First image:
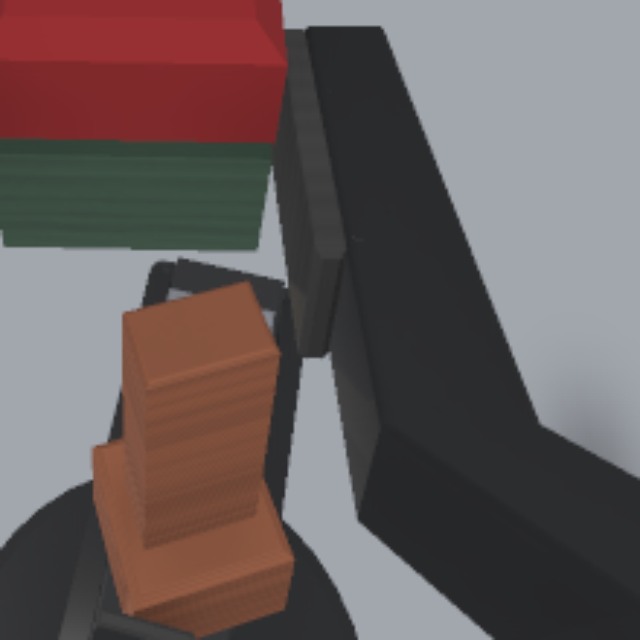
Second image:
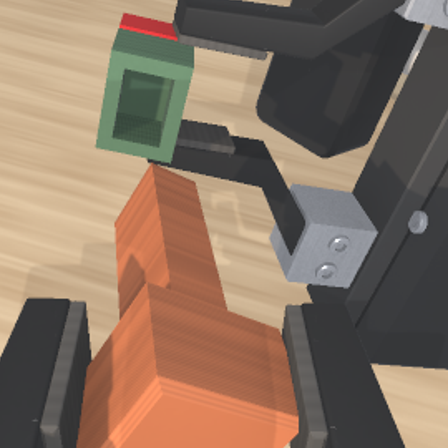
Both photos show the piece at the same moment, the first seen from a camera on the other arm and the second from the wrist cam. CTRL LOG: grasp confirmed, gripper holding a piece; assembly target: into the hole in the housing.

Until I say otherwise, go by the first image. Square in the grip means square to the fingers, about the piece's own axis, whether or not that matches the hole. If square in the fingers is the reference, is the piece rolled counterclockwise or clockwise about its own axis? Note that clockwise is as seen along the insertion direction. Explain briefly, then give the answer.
Across its tip, its midline runs from (139, 345) to (258, 313)
Square in the fingers, that would run from (138, 316) to (262, 343)
So it's rolled about 30° clockwise
Answer: Clockwise
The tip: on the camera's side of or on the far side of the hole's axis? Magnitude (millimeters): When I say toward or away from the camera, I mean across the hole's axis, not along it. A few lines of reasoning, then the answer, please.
The first image: tip at (200, 329), hole at (132, 166)
The second image: tip at (154, 200), hole at (142, 109)
Let g be the gap along the axis, d the offset away from the first image's camera, and s the offset to the right in the first image
s ≈ 6.1 mm
In the first image it looks 13.9 mm out along the axis: 0.53 g - 0.84 d + 0.06 s = 13.9
In the second image it looks 4.1 mm across the axis (right is positive): -1.0 d + 0.01 s = 4.1
Solving: g = 19.1 mm, d = -4.0 mm
Answer: Camera's side, 4.0 mm
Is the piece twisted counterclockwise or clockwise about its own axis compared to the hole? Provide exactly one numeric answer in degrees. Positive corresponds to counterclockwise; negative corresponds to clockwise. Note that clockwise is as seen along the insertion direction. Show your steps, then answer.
Across its tip, its midline runs from (139, 345) to (258, 313)
Matched to the hole, that would run from (137, 328) to (263, 330)
So it's rolled about 18° clockwise
Answer: -18
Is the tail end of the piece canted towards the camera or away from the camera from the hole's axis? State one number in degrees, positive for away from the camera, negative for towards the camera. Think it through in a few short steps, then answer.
Tip at (200, 329)
30 mm back along its center line: (189, 493)
If it were straight, that would be at (188, 452)
The difference has a component of 41.4 px towards the camera
At about 10.1 px/mm, that's 41.4 / 10.1 = 4.1 mm
Its tail end leans asin(4.1 / 30) = 8° that way, so its tip points away from the camera
Answer: -8
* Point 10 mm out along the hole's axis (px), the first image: (132, 231)
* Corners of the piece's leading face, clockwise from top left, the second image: (152, 164), (189, 181), (155, 233), (119, 219)
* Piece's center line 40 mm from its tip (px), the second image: (185, 417)
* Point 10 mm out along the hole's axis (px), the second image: (138, 135)
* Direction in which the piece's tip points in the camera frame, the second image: [-0.11, -0.59, 0.80]
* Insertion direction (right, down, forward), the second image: [0.03, -0.56, 0.83]
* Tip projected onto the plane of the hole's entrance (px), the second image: (159, 144)
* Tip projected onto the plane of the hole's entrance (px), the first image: (210, 217)
